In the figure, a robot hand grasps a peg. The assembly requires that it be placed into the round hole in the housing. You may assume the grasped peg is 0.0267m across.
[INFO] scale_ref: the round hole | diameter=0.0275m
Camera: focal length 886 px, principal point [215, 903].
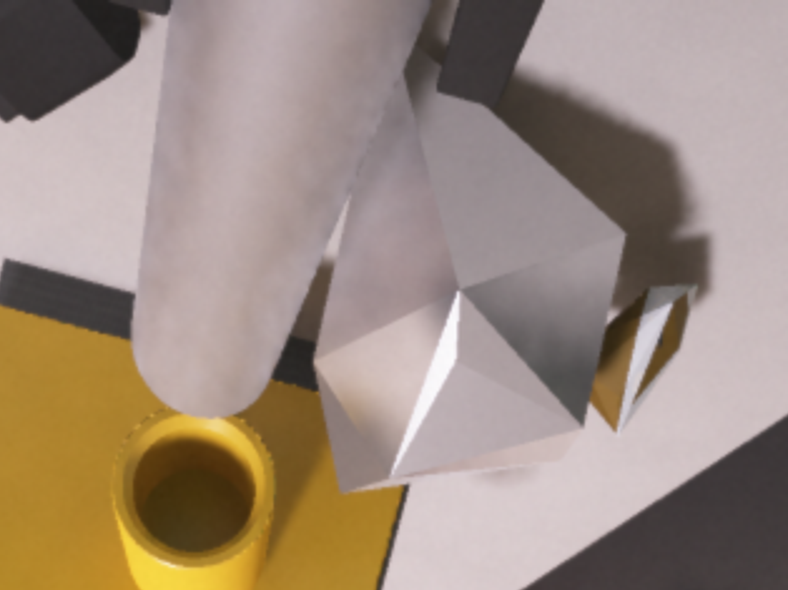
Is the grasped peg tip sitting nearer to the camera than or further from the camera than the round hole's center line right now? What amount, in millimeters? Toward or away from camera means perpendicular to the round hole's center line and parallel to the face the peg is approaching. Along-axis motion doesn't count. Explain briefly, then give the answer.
Tip at [202, 349], round hole at [193, 486]
Gap along the axis ≈ 31.6 mm
Pushed straight in, it lands at [204, 435]
Its miss has a component of 50.6 px further from the camera
Scale that way ≈ 4.6 px/mm
Offset = 50.6 / 4.6 = 11.0 mm
So: Further, 11.0 mm
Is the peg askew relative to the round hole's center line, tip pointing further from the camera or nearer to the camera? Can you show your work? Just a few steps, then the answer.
If it were straight, the peg would be seen about 31° from end-on
It's seen about 29° from end-on
Its back end leans 31 - 29 = 2° nearer to the camera, so its tip points further from the camera
So: Further
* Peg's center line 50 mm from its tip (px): [260, 135]
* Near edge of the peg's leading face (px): [204, 412]
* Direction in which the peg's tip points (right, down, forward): [-0.16, -0.07, 0.98]
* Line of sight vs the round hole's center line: 24°
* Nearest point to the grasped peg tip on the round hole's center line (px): [190, 409]
